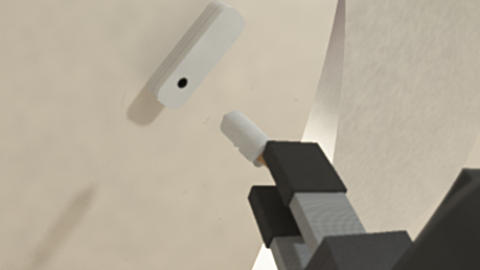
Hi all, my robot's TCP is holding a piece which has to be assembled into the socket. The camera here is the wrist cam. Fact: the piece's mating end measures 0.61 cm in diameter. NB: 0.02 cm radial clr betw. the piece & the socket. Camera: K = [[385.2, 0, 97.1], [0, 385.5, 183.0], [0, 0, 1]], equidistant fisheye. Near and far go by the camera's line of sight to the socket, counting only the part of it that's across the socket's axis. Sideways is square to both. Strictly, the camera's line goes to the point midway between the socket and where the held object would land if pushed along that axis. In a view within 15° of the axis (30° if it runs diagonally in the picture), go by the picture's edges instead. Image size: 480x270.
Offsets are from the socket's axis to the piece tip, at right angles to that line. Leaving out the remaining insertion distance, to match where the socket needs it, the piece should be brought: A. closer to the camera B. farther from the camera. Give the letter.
A
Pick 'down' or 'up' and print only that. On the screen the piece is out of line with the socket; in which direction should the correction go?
down
